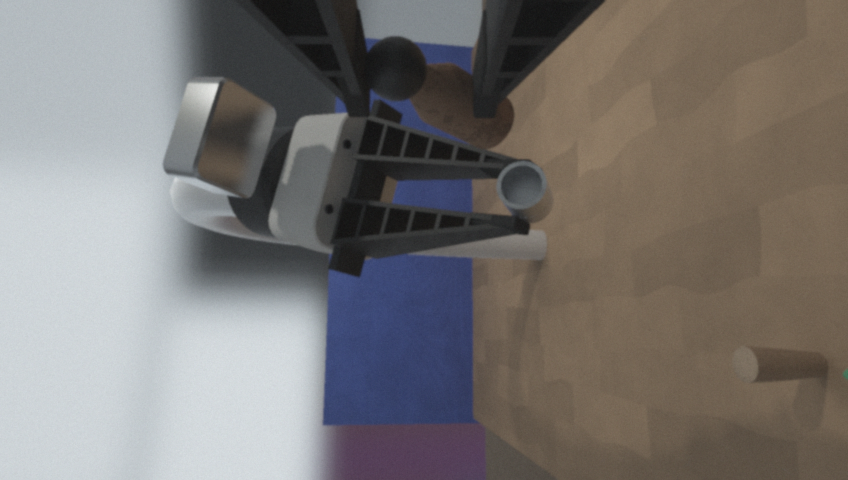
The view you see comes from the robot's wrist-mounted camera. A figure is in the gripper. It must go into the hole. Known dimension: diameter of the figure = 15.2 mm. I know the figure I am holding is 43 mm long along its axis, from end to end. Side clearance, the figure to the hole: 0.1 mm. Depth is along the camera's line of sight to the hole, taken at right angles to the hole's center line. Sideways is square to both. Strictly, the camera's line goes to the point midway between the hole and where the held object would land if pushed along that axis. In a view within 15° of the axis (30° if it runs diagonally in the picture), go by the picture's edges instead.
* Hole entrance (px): (521, 184)
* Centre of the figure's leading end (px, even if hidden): (490, 122)
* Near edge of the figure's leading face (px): (500, 142)
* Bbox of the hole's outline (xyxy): [500, 165, 542, 204]
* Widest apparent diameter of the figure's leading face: 55 px
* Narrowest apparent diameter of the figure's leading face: 41 px
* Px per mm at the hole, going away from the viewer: 2.5
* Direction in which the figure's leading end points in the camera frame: [0.65, 0.16, 0.74]
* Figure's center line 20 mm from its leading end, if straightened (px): (472, 87)
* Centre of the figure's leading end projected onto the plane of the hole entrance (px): (526, 189)
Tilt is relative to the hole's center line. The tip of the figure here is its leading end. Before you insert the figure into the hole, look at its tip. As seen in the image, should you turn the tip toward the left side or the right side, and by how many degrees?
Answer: The left side, 20 degrees
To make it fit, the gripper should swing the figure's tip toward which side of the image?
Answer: Left
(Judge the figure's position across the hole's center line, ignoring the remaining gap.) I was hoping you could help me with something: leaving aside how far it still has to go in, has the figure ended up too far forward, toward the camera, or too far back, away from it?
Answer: forward
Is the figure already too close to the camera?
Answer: Yes
